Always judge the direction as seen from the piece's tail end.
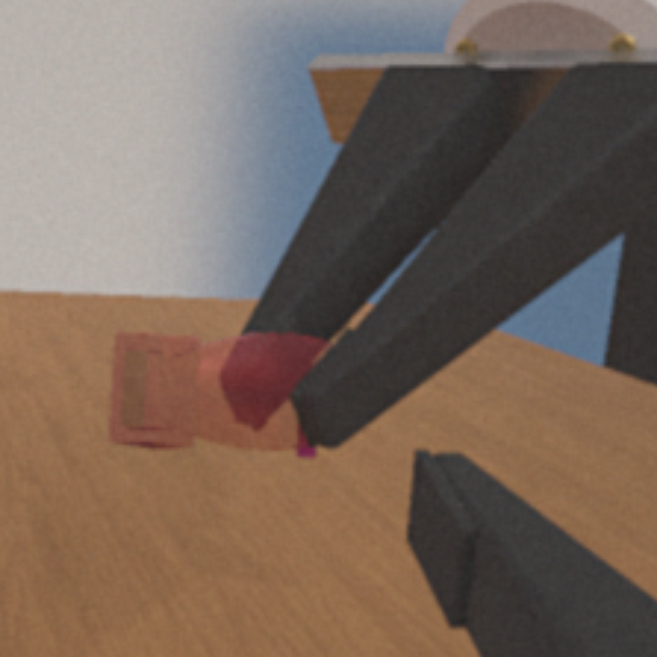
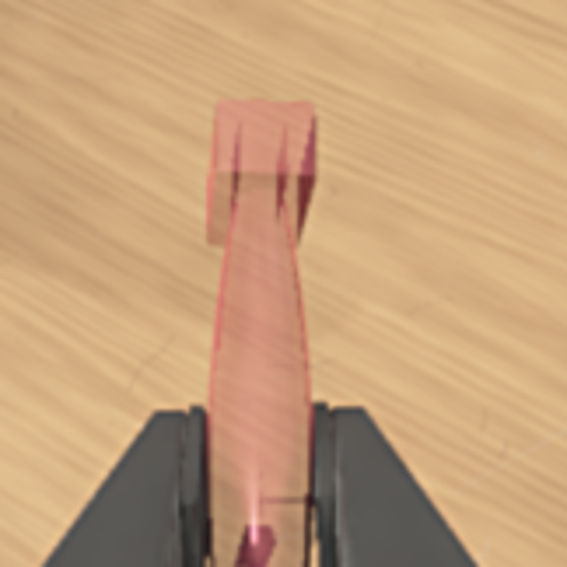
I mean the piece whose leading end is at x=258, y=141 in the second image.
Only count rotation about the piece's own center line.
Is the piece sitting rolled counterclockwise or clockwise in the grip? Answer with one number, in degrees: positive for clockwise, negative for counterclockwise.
7

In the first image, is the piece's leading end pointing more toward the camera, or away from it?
toward
